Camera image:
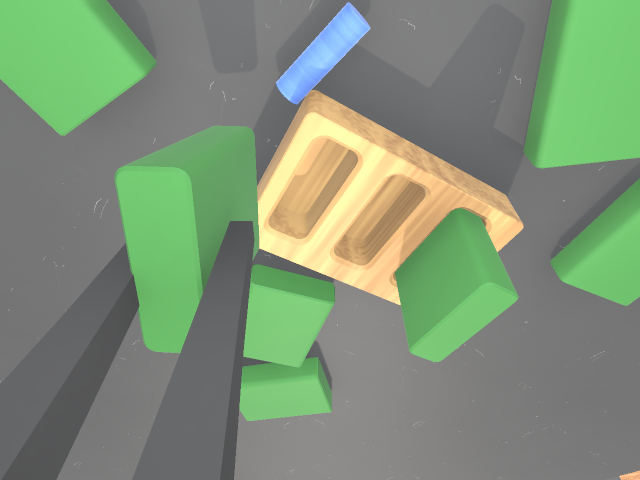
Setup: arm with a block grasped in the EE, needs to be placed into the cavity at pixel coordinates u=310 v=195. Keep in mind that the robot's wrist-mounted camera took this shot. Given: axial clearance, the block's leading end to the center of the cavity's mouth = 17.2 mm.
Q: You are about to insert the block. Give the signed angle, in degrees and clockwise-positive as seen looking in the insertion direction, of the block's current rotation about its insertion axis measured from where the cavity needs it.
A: -29°

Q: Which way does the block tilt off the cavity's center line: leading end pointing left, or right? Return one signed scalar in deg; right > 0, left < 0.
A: 7

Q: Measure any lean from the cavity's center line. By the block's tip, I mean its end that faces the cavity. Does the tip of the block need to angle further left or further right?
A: Further left

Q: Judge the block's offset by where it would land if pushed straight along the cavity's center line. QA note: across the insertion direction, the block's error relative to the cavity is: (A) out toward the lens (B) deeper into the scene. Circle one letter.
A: A

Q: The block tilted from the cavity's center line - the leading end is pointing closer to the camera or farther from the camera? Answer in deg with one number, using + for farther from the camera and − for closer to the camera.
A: 16

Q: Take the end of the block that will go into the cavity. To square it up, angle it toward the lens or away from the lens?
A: Toward the lens

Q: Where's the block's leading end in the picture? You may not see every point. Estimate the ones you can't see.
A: (235, 192)

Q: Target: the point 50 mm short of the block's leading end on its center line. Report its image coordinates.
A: (190, 241)

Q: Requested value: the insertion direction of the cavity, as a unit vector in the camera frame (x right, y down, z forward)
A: [0.01, -0.64, 0.77]

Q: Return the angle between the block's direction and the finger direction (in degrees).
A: 12 degrees

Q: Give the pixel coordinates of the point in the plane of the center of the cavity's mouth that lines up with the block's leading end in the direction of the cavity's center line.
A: (241, 170)

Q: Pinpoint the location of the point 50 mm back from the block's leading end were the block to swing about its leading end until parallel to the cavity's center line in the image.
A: (208, 283)
